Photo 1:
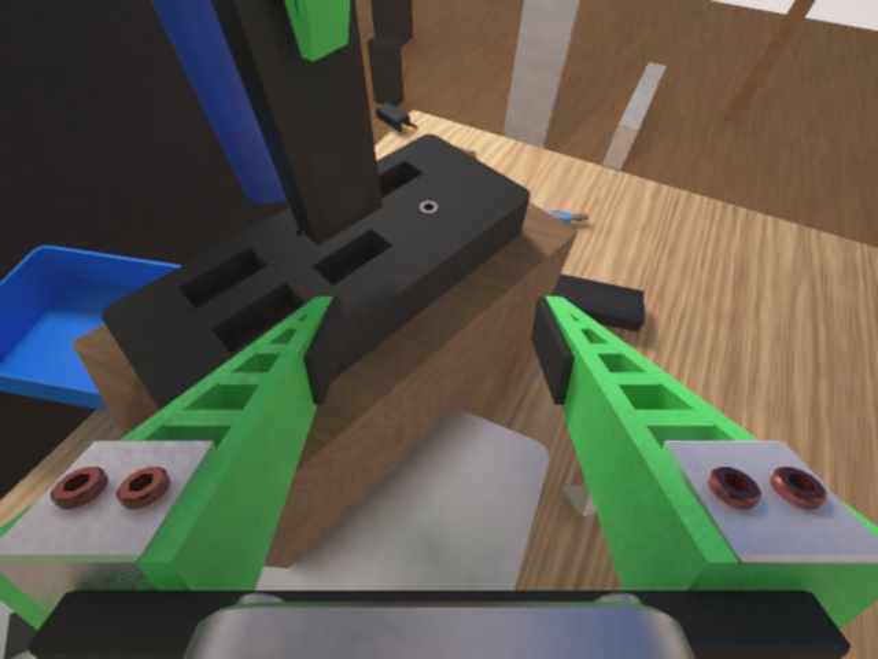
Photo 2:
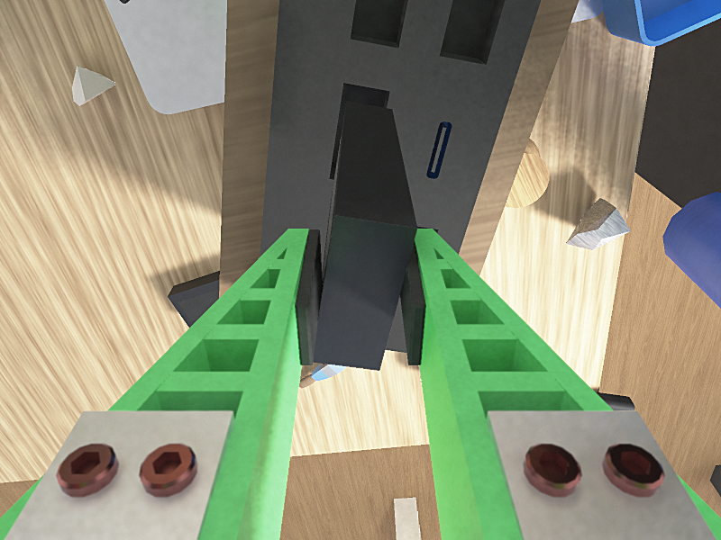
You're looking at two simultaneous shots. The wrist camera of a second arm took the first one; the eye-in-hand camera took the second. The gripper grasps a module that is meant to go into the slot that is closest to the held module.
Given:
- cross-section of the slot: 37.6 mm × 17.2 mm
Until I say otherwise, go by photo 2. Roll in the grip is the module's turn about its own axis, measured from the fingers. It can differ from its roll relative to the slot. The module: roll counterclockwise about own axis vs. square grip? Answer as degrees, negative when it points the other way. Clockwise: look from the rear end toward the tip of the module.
-10
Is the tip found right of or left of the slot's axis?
right
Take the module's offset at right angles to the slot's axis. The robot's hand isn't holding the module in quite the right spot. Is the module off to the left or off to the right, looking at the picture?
It's off to the right.
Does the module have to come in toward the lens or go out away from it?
out
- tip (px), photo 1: (341, 217)
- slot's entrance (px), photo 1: (352, 255)
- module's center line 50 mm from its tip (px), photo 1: (312, 100)
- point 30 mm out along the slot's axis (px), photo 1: (341, 207)
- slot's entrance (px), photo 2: (358, 137)
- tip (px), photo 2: (359, 157)
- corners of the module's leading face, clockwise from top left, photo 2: (346, 100), (392, 109), (372, 207), (330, 200)
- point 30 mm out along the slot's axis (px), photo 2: (357, 164)
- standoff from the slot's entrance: 24.6 mm
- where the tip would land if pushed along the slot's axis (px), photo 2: (360, 135)
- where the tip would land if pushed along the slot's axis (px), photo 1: (351, 255)
